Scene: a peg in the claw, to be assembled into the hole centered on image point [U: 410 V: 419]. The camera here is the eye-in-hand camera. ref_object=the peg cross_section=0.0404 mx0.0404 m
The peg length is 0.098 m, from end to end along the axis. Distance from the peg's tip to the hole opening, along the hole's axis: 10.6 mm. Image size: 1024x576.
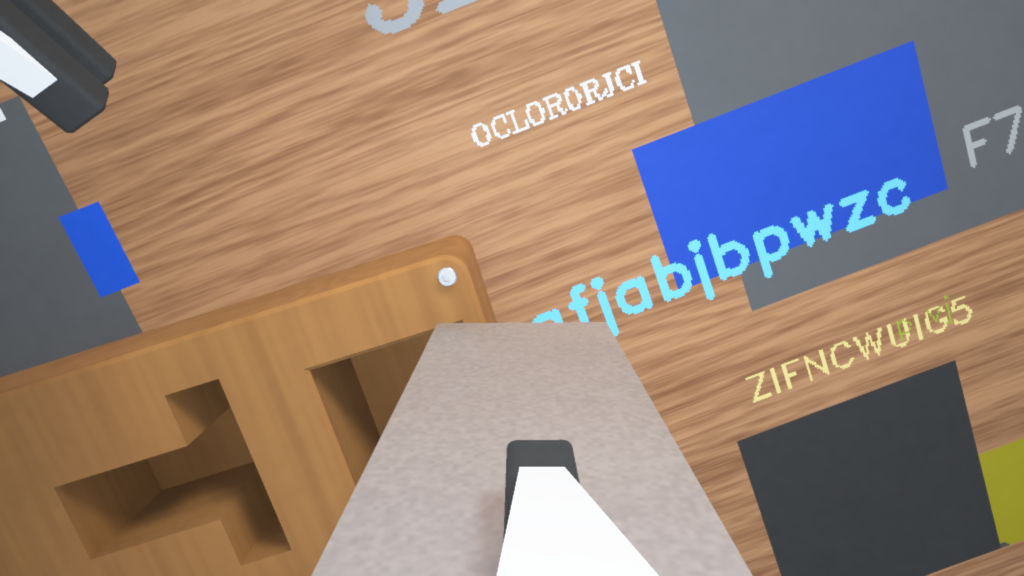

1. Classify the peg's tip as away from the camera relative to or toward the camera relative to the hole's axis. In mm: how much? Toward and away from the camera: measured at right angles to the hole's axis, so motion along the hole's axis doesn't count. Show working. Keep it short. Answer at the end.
Tip at [522, 402], hole at [410, 419]
Gap along the axis ≈ 10.6 mm
Pushed straight in, it lands at [519, 387]
Its miss has a component of 39.8 px toward the camera
Scale that way ≈ 3.6 px/mm
Offset = 39.8 / 3.6 = 11.1 mm
Answer: toward, 11.1 mm
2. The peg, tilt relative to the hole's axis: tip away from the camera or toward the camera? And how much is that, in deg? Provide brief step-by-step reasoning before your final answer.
Tip at [522, 402]
20 mm back along its center line: [523, 438]
If it were straight, that would be at [528, 436]
The difference has a component of 1.9 px away from the camera
At about 4.4 px/mm, that's 1.9 / 4.4 = 0.4 mm
Its back end leans asin(0.4 / 20) = 1° that way, so its tip points toward the camera
Answer: toward, 1°
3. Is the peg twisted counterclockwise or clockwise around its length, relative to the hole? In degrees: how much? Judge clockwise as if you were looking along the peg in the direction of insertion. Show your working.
Across its tip, its midline runs from [440, 402] to [604, 401]
Matched to the hole, that would run from [444, 424] to [601, 379]
So it's rolled about 17° clockwise
Answer: clockwise, 17°
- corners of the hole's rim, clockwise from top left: [308, 371], [459, 324], [507, 464], [363, 509]
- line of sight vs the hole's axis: 24°
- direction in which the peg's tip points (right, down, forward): [0.01, -0.20, 0.98]
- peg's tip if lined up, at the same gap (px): [405, 436]
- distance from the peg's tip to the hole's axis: 30.1 mm
